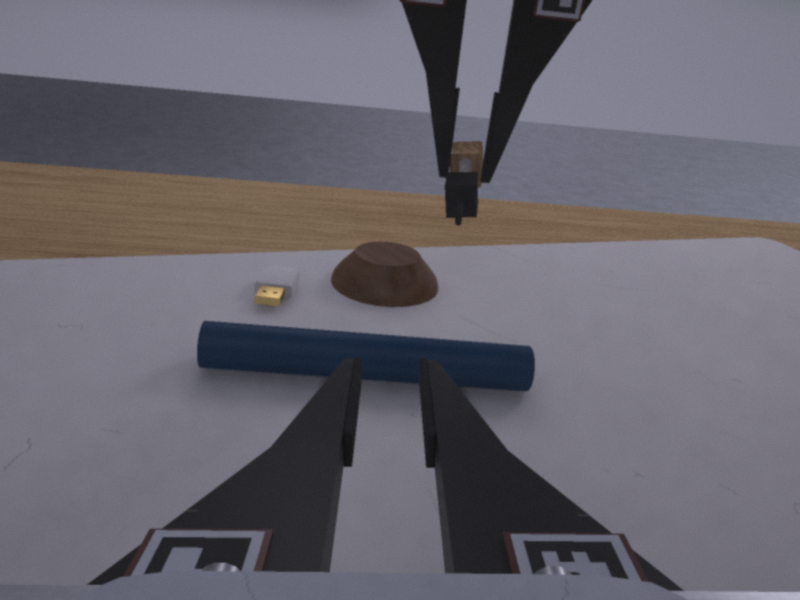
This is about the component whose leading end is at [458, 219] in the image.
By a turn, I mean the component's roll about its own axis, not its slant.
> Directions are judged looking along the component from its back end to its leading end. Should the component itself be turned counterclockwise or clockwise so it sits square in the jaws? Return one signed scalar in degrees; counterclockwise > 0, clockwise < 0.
+9.3
